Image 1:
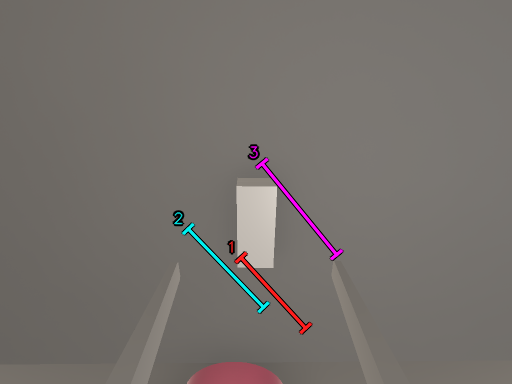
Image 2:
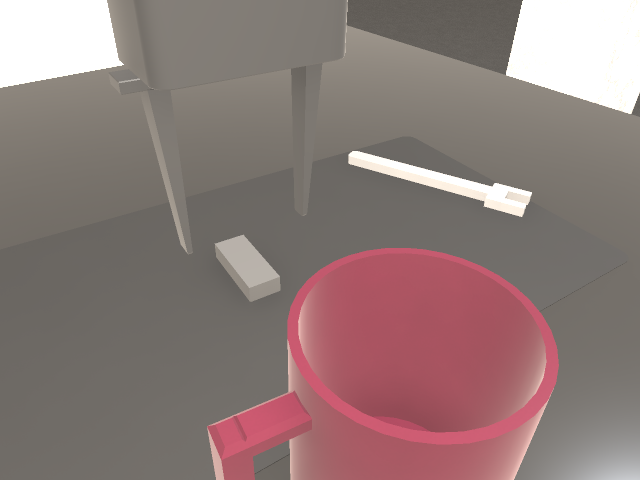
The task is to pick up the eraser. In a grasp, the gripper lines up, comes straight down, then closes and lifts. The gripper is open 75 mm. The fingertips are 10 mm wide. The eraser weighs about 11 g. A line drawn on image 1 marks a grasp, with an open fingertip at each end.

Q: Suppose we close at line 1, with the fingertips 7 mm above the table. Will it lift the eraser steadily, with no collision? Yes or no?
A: No
